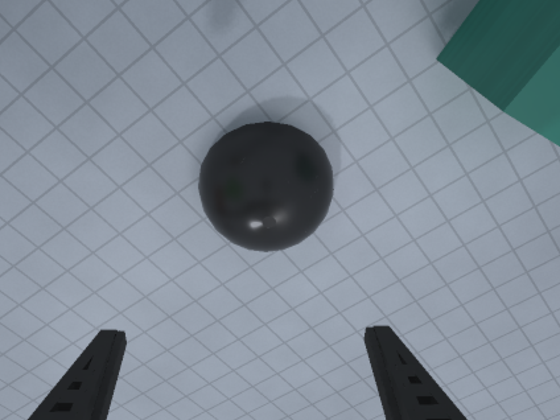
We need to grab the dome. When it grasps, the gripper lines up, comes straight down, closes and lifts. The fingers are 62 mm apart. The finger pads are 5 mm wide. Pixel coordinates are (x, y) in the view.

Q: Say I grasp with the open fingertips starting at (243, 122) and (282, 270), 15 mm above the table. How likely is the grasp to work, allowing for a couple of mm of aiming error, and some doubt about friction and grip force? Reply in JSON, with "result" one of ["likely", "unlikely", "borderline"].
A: {"result": "borderline"}
